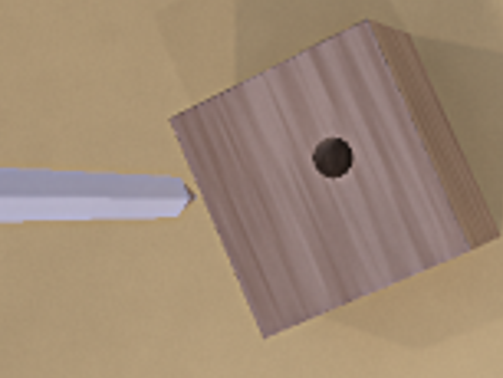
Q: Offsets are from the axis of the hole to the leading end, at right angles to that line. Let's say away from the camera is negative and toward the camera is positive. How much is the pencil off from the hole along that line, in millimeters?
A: -6.1 mm
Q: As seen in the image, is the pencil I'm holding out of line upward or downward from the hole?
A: downward
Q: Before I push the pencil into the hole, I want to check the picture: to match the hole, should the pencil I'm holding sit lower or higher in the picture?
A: higher
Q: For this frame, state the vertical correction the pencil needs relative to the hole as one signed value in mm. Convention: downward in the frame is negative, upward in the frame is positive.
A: +5.2 mm
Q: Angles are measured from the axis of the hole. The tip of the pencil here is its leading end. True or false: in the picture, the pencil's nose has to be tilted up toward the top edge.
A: True
